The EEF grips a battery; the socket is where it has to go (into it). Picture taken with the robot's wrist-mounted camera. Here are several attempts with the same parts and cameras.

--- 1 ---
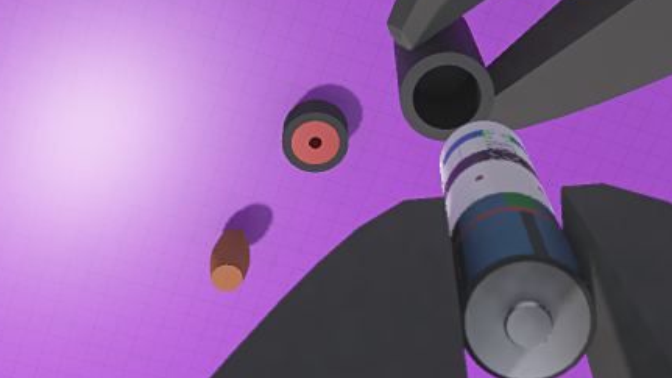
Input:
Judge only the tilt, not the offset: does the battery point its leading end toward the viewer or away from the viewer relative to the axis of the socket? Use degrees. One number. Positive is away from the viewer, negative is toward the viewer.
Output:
8
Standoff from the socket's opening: 50.1 mm

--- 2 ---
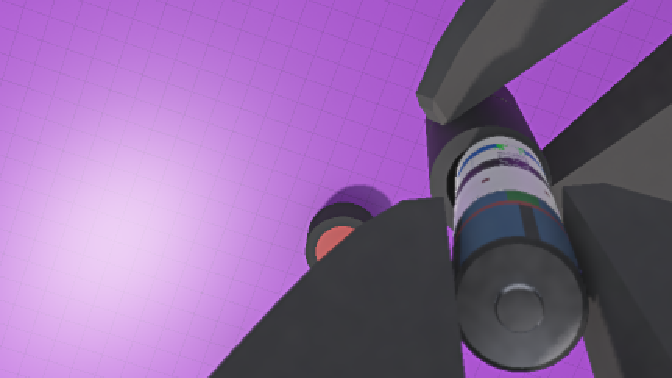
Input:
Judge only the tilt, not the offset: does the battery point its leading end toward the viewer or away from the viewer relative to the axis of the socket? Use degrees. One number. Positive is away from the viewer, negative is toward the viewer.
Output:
6
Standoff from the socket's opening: 1.1 mm
